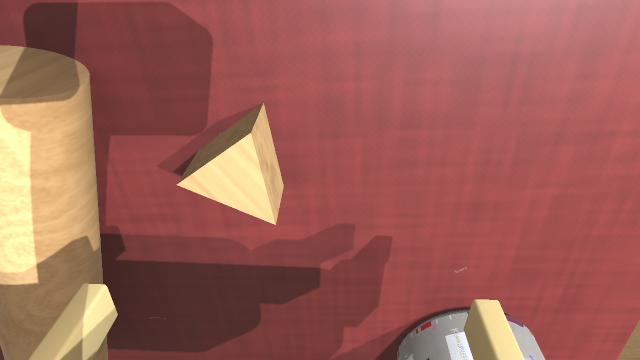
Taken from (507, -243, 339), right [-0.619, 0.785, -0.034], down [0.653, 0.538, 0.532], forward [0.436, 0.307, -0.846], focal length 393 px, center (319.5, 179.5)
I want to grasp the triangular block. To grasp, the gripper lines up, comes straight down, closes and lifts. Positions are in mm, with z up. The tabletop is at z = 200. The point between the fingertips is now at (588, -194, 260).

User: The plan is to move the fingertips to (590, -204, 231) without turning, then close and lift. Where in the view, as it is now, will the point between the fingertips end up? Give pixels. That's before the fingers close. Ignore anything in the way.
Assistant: (271, 231)

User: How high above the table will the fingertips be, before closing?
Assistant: 31 mm

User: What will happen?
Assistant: The fingers miss it, and close on air.

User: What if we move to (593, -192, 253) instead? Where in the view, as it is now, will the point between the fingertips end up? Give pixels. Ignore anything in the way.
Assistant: (287, 299)

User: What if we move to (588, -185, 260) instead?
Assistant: (312, 317)

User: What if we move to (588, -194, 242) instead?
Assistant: (294, 261)
